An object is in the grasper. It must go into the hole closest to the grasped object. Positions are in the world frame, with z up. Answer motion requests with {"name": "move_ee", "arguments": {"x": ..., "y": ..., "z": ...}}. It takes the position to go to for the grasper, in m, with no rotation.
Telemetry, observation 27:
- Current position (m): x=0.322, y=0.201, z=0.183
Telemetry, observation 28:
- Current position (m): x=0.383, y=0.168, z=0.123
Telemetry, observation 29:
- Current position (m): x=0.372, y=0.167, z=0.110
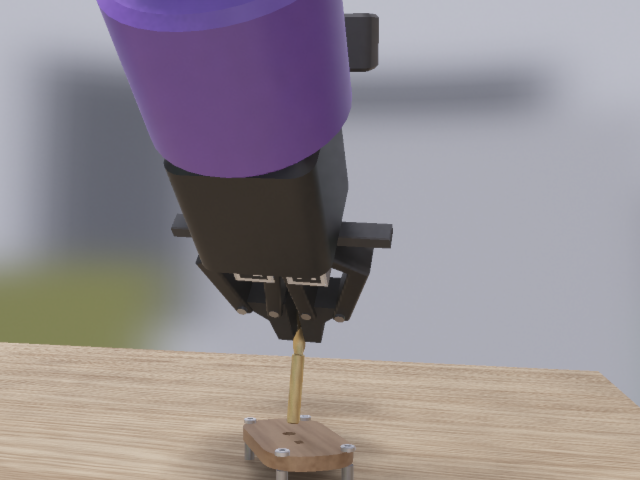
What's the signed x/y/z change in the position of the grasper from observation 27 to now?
x=0.050, y=-0.034, z=-0.073
